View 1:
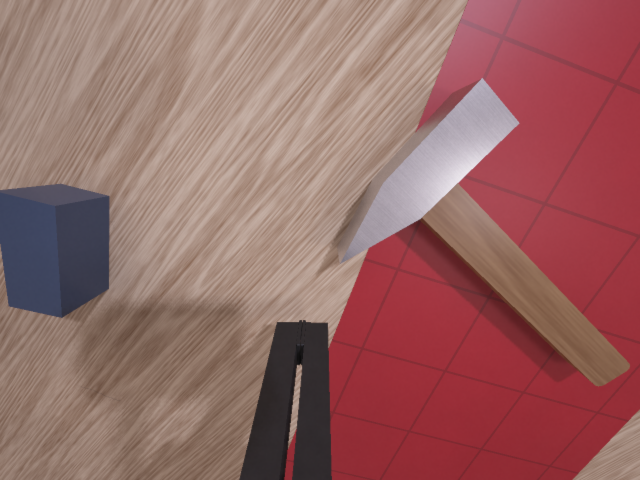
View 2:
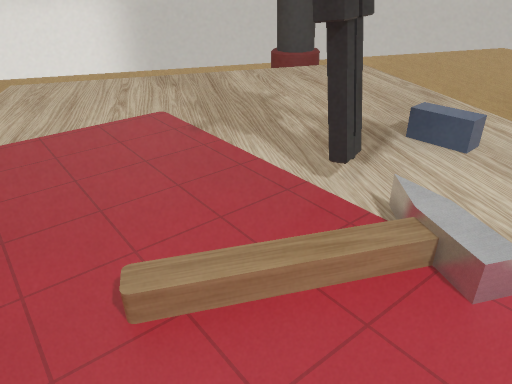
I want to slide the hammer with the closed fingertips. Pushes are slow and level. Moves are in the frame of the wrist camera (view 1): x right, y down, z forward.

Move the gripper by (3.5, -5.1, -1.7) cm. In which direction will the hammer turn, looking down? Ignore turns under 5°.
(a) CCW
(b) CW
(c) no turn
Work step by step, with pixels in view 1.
The push goes from (303, 329) to (375, 234).
In view 1, it goes mostly up.
The center of mass is at (430, 186). Projected to the push's height, it's at (437, 188).
The push's line passes left of the center of mass.
Pushing up, left of the center of mass, turns it clockwise.
Answer: b
